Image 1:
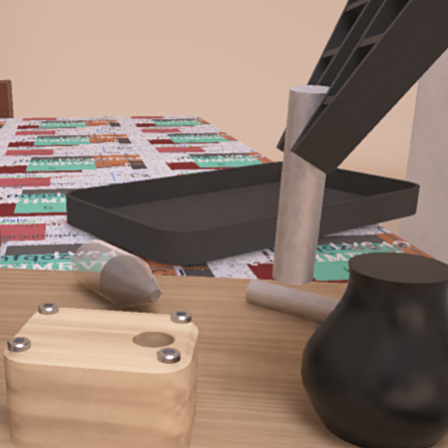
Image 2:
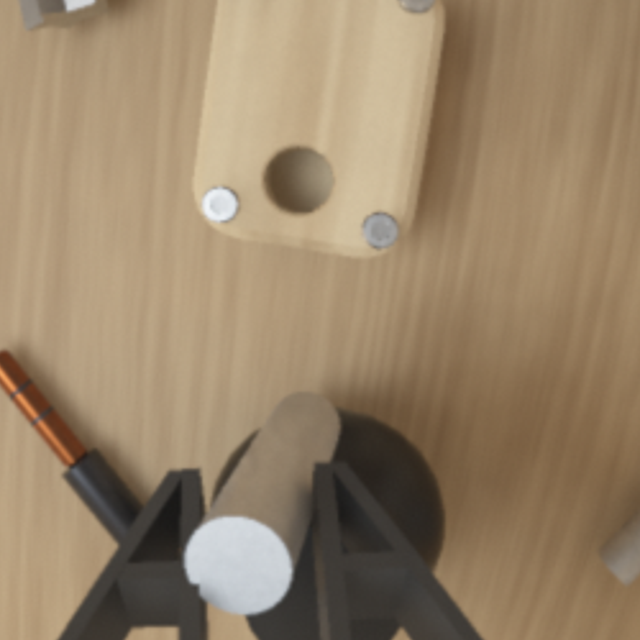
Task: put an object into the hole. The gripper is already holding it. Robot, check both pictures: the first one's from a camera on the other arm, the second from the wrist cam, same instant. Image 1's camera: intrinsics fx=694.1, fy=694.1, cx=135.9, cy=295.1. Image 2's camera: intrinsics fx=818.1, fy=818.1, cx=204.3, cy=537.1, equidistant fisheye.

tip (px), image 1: (292, 276)
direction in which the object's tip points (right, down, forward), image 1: [0.00, 0.90, 0.45]
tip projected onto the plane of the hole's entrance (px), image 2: (308, 396)

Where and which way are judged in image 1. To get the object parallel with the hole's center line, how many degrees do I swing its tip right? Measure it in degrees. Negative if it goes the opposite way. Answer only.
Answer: 0.9

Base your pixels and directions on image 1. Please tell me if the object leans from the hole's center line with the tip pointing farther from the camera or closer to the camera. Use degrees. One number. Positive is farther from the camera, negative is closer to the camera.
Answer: 5.9

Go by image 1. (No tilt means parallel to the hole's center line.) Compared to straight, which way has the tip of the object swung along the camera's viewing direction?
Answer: Away from the camera
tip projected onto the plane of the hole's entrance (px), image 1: (287, 336)
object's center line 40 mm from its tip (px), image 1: (308, 128)
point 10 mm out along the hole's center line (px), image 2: (296, 179)
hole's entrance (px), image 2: (298, 180)
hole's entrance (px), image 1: (153, 338)

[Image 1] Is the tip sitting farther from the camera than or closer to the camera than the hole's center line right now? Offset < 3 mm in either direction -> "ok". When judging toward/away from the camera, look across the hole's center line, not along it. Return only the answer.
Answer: farther

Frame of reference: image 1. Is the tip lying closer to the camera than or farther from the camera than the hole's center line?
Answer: farther
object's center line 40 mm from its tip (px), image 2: (255, 529)
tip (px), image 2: (305, 425)
